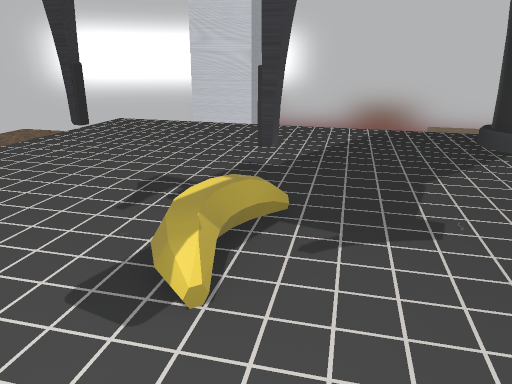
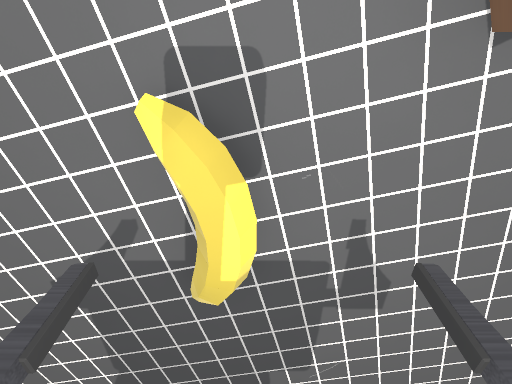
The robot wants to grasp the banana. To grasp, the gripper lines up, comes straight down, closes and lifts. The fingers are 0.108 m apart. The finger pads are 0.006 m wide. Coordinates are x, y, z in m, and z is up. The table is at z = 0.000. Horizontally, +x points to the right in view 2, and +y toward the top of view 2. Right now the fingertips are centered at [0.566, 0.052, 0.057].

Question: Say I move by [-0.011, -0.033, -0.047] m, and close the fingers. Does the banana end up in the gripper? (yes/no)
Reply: yes

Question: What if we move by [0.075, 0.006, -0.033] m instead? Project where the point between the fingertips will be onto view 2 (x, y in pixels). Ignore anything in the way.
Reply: [427, 202]

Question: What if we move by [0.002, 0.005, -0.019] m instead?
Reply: [260, 223]

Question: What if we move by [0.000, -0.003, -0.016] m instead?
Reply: [255, 244]

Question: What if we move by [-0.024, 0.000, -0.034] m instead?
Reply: [200, 213]

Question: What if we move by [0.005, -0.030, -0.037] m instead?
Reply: [265, 257]
